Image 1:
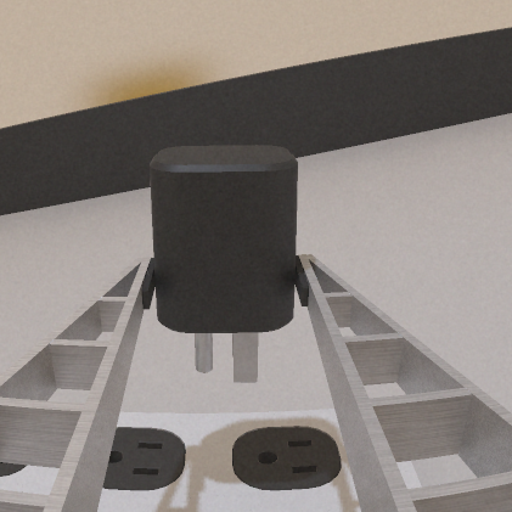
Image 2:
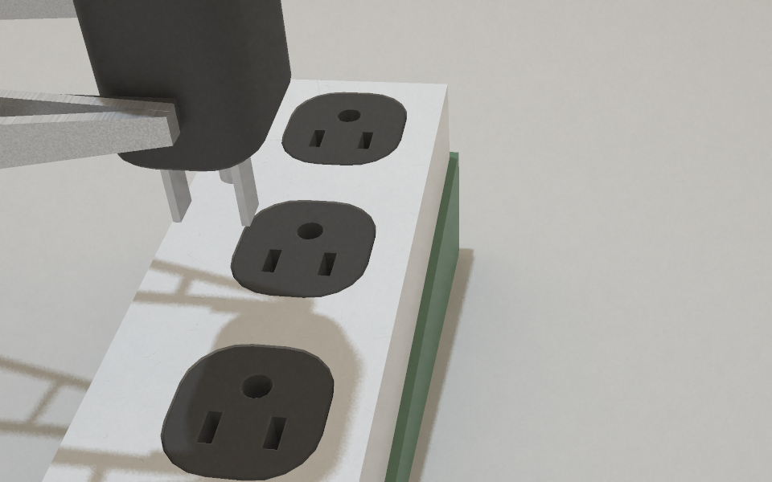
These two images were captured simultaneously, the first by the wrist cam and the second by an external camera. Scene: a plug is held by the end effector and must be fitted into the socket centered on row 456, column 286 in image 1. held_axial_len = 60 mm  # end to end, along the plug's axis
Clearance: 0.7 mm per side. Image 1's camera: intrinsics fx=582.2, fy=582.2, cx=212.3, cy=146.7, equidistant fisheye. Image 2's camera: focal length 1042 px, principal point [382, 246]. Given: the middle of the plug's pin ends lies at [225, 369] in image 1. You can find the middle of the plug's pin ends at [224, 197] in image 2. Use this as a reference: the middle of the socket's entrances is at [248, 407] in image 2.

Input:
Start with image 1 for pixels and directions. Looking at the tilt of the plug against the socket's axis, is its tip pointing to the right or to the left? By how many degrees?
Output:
0°

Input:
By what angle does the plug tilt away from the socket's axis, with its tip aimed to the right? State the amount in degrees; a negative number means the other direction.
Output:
0

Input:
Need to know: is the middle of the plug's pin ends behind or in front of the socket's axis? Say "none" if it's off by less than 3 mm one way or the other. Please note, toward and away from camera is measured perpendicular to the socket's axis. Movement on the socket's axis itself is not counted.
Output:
in front

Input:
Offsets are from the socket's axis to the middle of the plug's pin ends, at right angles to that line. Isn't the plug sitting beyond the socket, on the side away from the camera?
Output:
No
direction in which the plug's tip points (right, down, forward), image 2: [0.07, 0.76, 0.65]
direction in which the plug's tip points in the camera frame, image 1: [0.02, 0.98, 0.19]
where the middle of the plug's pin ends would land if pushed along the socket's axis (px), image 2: [253, 338]

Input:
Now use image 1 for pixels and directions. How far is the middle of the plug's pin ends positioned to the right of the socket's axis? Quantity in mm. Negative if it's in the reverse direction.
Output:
-18.1

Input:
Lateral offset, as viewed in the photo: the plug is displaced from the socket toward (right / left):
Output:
Left
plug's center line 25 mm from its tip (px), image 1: [225, 288]
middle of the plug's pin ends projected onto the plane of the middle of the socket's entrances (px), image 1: [226, 466]
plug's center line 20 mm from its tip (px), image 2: [205, 104]
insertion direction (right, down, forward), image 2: [0.07, 0.76, 0.65]
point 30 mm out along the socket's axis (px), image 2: [223, 293]

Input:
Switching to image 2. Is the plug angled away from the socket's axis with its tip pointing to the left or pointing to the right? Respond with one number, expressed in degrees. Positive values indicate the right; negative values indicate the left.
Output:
0
